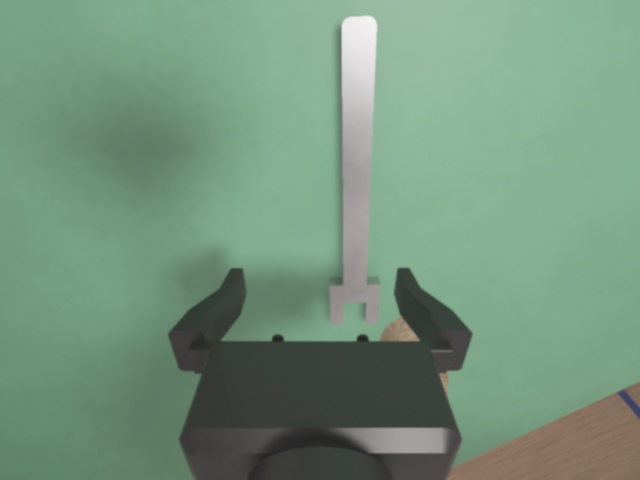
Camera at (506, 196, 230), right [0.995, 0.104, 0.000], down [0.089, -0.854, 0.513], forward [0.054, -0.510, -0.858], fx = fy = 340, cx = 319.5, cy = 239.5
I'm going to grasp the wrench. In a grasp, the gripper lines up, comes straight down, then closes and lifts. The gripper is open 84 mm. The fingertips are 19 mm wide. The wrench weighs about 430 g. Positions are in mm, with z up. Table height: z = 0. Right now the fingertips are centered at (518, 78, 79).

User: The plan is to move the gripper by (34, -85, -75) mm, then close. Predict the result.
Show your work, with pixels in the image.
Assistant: Open fingertips: (301, 309) and (396, 309)
Their height above the table: 4 mm
Way in: clear.
The fingers overlap it by 7 mm from their tips.
Width at the pads: 41 mm
Once gripped, the pads press on it head-on.
Weight: about 430 g
Center of mass: (355, 217), 91 mm horizontally from the middle of where it's gripped
That's more twist than the pads can resist.
Answer: It swings in the fingers, since they grip too far from its center of mass.

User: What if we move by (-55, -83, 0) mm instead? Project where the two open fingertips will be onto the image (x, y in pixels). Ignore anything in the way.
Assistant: (163, 372) and (288, 372)

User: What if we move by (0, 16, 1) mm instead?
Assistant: (244, 259) and (402, 258)

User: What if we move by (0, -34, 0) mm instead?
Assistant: (245, 326) and (383, 325)

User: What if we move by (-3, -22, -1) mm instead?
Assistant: (240, 309) and (381, 309)

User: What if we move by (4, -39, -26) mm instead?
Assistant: (258, 303) and (381, 303)

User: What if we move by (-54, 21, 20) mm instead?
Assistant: (121, 264) and (299, 263)

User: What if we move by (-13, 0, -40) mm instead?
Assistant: (236, 242) and (363, 242)

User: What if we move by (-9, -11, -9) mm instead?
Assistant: (232, 285) and (373, 285)
